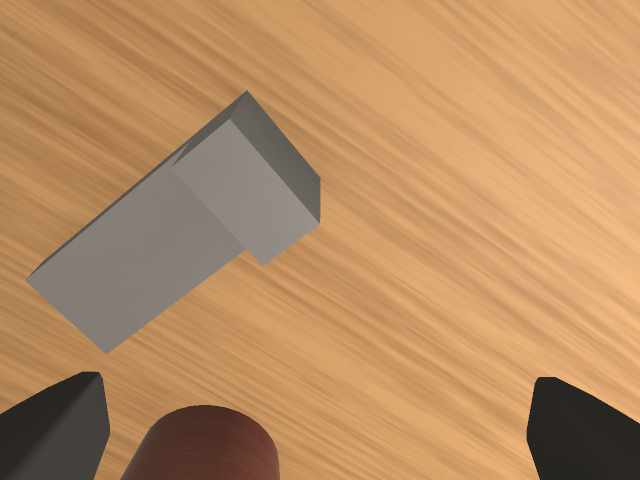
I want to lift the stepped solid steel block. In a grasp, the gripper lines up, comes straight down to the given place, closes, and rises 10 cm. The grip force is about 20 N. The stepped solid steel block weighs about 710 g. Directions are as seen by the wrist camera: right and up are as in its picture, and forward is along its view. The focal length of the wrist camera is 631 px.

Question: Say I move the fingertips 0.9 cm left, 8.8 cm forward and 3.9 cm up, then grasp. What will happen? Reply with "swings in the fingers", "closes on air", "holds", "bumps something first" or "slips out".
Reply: swings in the fingers

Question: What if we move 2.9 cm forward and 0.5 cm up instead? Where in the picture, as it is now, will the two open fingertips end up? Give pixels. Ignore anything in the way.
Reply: [148, 349] and [489, 352]

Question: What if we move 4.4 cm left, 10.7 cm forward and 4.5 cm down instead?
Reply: [84, 451] and [306, 454]
